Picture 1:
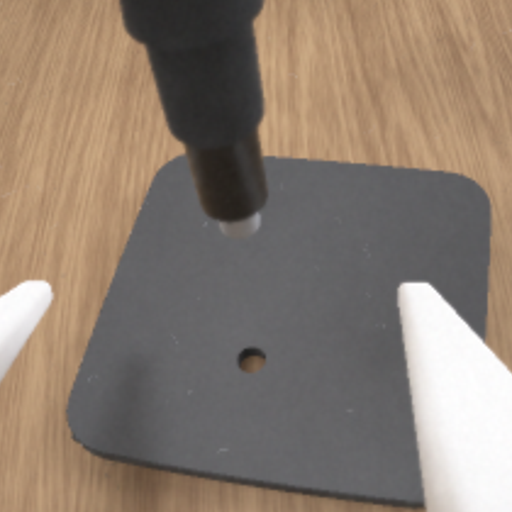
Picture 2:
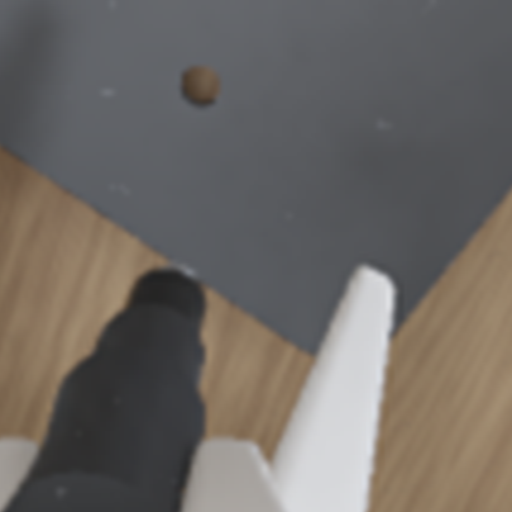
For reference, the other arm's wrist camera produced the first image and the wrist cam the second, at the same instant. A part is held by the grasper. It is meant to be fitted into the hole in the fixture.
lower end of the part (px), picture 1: [240, 223]
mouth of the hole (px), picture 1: [251, 359]
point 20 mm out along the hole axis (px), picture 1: [236, 313]
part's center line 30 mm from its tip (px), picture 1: [205, 65]
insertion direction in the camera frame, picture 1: [0.04, 0.58, 0.81]
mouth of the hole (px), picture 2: [200, 86]
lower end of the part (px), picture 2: [173, 285]
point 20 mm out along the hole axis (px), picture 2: [187, 108]
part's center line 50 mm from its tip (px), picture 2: [112, 469]
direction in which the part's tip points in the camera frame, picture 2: [-0.01, -0.43, 0.90]
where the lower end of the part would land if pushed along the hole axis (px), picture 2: [216, 171]
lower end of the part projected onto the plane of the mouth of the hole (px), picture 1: [286, 406]
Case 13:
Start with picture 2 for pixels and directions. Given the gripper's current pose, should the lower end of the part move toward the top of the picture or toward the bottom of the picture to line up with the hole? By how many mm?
up, 14.2 mm
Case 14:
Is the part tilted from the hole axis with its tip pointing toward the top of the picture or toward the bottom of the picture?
up
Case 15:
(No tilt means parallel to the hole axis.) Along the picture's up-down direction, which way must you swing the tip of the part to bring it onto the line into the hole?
Downward
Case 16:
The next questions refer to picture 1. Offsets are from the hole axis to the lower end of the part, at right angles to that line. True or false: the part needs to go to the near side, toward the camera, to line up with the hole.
False
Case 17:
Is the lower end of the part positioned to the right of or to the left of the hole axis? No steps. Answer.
right
